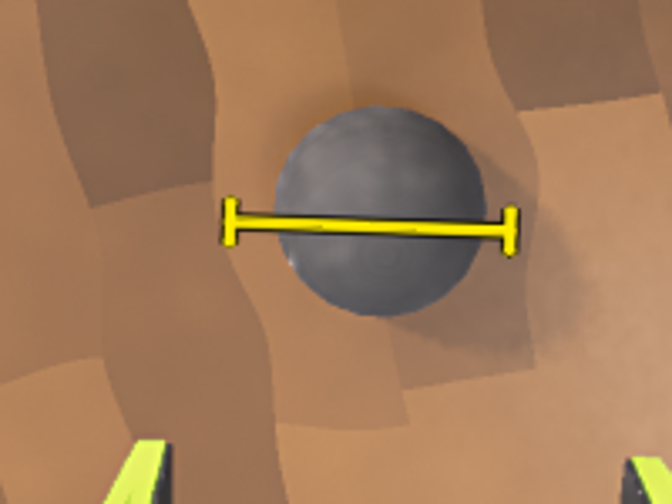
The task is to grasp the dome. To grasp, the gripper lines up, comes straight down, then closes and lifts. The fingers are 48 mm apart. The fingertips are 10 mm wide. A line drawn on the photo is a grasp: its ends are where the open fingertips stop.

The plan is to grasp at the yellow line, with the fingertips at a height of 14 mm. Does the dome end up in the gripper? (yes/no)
no
